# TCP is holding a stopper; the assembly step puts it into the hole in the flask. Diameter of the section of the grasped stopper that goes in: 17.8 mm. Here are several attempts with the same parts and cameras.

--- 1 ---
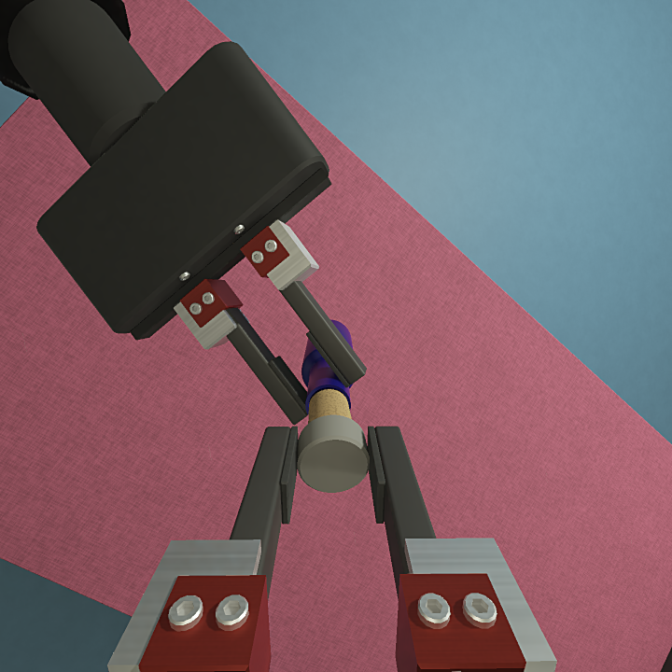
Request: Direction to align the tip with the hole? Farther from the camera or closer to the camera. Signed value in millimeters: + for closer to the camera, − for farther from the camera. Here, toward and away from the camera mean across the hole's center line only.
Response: -6.1
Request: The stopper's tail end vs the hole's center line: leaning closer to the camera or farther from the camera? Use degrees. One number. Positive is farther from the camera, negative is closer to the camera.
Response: 7
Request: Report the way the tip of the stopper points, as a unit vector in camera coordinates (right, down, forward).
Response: [-0.07, -0.40, 0.92]
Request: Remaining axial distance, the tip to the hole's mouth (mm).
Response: 13.2 mm

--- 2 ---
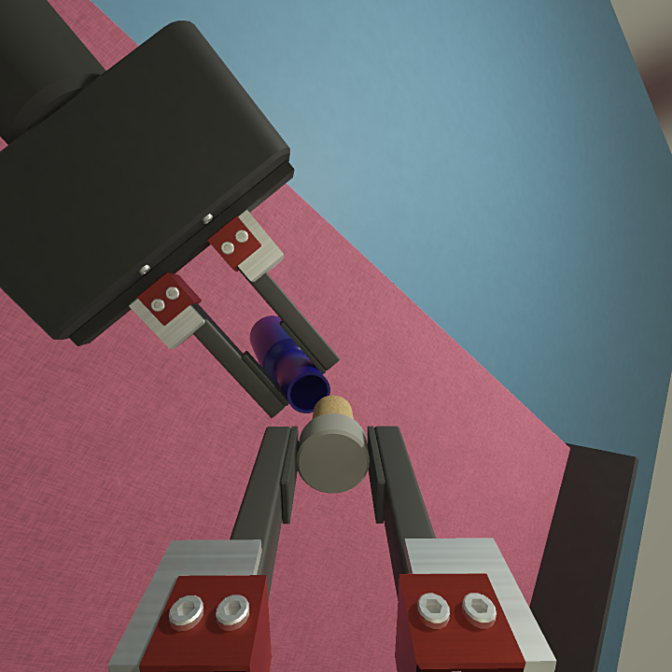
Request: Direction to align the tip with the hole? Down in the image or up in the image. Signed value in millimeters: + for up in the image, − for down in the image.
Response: 1.6
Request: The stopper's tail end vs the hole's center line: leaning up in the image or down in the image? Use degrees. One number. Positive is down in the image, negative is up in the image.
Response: 1
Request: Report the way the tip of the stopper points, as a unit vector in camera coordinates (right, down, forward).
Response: [-0.01, -0.27, 0.96]
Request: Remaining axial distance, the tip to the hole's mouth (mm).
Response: 20.6 mm

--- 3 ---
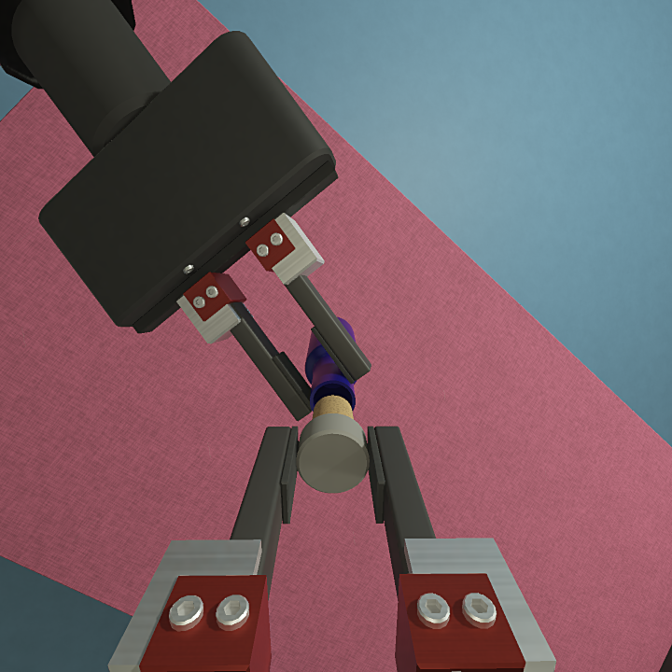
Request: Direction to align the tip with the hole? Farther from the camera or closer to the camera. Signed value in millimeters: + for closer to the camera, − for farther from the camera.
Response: 0.0
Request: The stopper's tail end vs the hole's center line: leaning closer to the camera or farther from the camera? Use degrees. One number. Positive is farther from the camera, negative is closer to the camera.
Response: 0
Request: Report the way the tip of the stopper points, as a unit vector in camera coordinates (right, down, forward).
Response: [-0.01, -0.27, 0.96]
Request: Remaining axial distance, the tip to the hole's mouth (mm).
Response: 11.4 mm

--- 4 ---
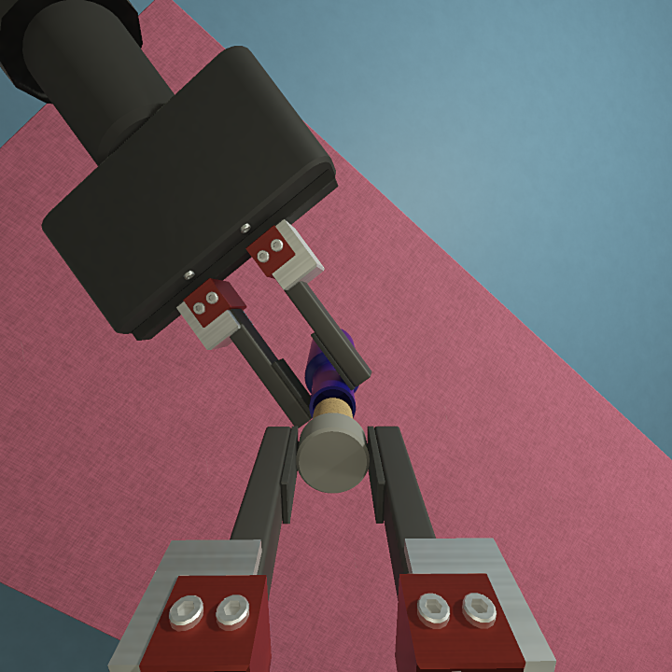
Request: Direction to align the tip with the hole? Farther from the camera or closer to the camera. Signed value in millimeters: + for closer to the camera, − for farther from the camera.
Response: 0.0
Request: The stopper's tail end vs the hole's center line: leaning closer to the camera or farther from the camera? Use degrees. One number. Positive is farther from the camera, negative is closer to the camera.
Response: 0
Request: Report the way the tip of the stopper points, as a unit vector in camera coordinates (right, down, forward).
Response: [-0.01, -0.22, 0.97]
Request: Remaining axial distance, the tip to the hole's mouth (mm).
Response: 8.6 mm

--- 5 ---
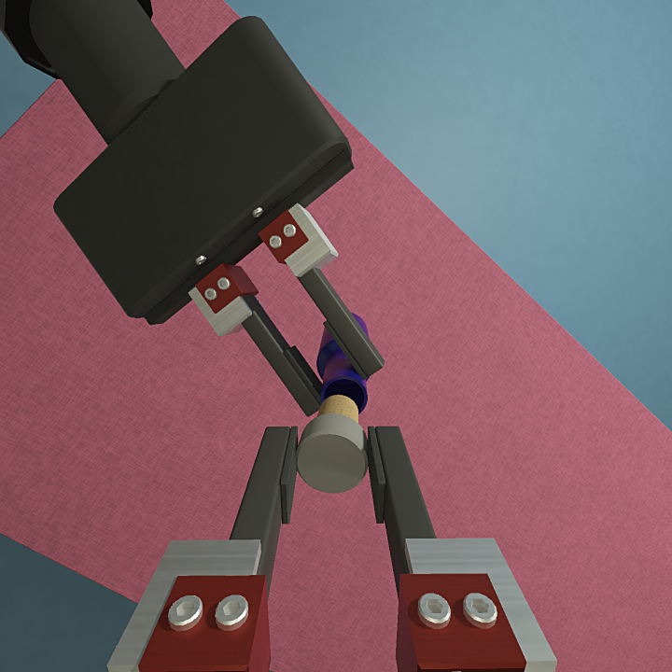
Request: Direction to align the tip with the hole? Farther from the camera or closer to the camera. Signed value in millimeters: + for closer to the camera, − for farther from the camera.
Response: 3.3
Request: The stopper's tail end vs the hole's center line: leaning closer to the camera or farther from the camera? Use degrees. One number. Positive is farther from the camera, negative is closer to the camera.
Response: 0
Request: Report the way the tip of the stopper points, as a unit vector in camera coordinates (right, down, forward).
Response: [0.08, -0.28, 0.96]
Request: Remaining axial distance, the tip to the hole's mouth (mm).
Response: 8.1 mm

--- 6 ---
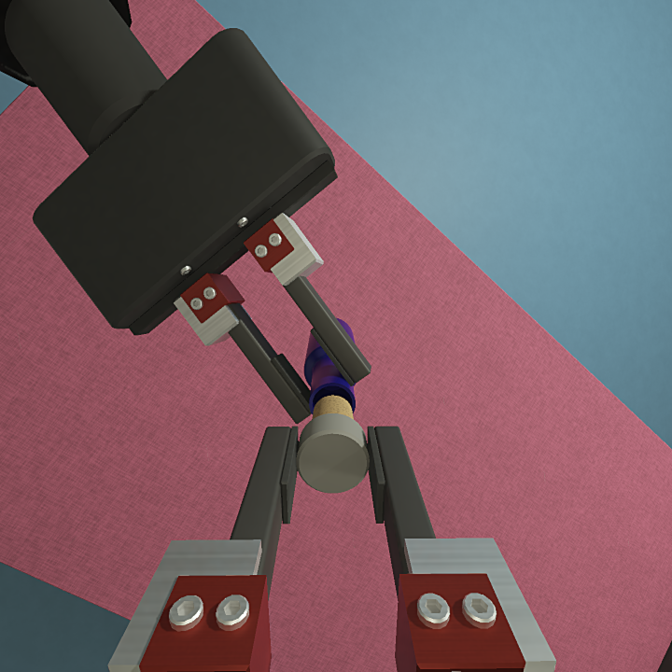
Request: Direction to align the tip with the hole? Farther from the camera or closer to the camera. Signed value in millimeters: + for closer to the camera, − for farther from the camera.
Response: -0.1
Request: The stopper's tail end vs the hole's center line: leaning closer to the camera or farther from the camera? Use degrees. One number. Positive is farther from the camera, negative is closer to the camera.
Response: 0
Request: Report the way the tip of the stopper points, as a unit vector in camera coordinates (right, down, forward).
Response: [-0.01, -0.27, 0.96]
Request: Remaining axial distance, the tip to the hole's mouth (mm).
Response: 8.9 mm

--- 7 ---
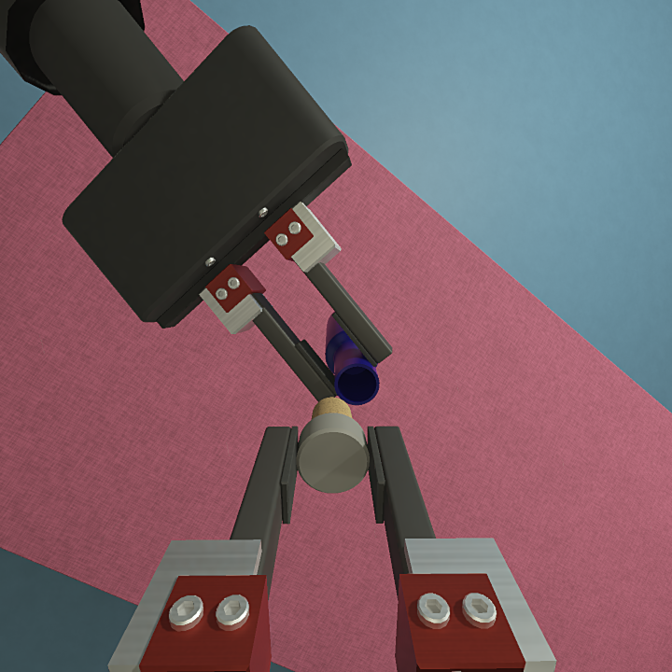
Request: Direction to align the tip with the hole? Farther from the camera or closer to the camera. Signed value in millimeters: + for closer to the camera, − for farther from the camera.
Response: 6.2
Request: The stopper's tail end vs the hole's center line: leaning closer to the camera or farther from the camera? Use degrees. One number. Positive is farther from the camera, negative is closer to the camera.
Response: -2
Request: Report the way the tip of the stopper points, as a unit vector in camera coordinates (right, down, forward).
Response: [-0.02, -0.24, 0.97]
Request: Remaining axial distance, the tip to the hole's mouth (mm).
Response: 16.5 mm

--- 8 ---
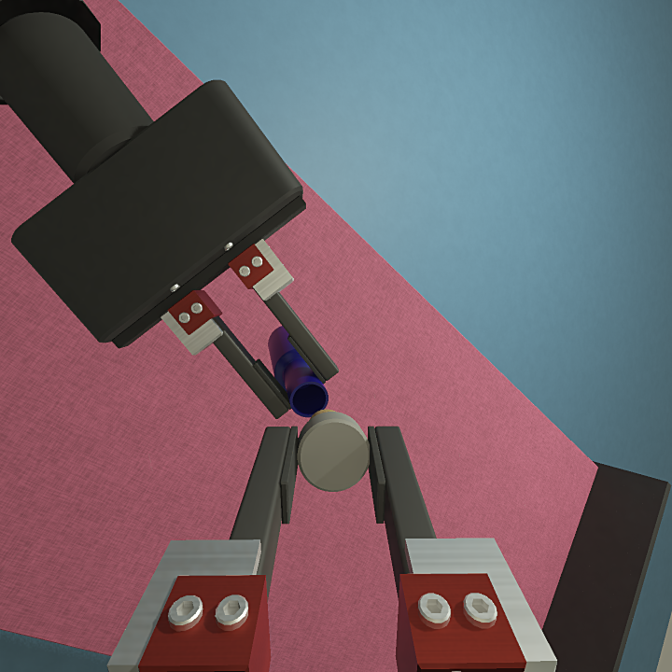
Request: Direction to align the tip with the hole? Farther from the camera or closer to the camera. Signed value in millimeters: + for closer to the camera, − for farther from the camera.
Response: -5.4
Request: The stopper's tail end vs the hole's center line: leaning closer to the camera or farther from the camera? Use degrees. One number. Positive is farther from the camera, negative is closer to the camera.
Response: -16
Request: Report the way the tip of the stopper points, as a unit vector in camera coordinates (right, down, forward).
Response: [-0.10, -0.02, 0.99]
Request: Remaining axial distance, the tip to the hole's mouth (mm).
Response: 42.5 mm
